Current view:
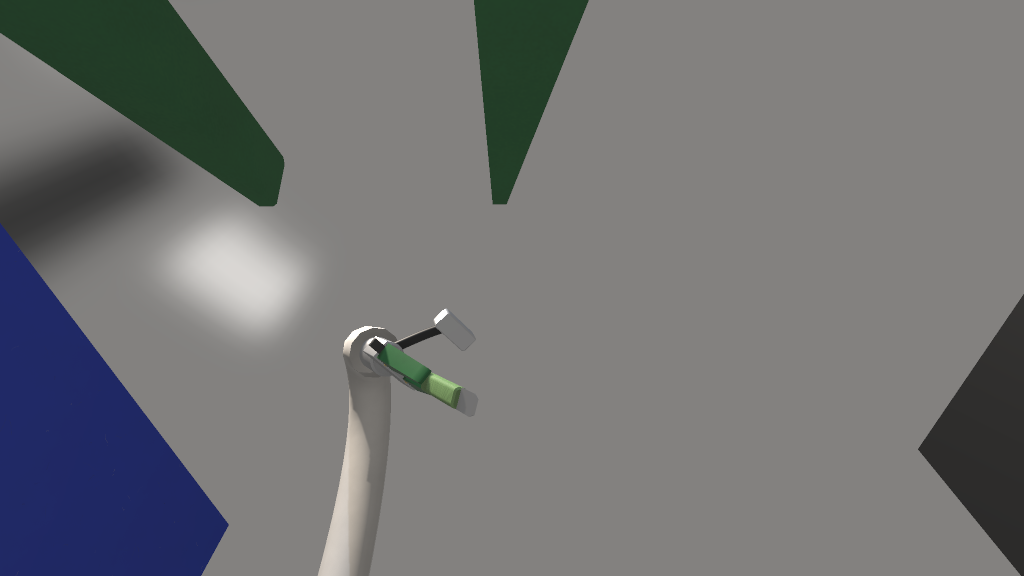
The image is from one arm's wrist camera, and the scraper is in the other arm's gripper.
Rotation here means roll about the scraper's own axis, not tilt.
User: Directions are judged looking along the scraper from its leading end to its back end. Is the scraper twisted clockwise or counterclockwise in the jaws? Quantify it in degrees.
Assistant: 26.6 deg counterclockwise
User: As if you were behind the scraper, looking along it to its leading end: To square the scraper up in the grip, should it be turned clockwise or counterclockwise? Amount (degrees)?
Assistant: 26.6 deg counterclockwise
